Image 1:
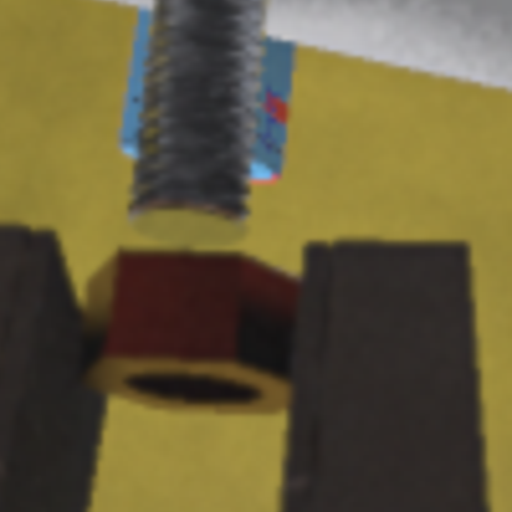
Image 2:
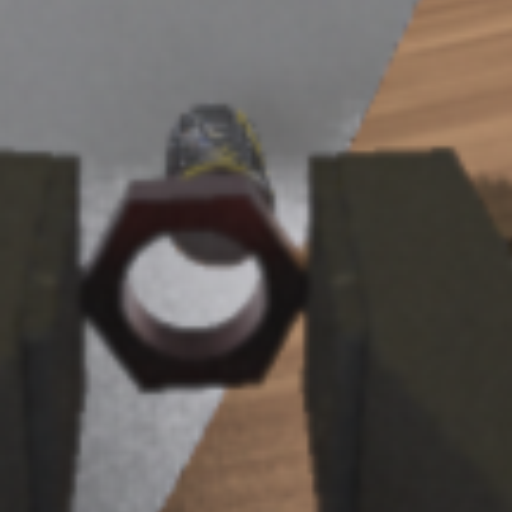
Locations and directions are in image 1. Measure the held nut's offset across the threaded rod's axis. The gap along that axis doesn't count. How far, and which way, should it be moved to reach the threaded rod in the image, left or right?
2 mm left
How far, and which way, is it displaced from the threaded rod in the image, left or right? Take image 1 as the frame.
2 mm right
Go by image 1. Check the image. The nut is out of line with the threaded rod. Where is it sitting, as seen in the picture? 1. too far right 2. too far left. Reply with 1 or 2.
1
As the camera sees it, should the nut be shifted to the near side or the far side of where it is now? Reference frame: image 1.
the far side
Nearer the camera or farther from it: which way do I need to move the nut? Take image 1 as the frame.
Farther from it.
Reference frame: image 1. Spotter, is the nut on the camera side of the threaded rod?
Yes
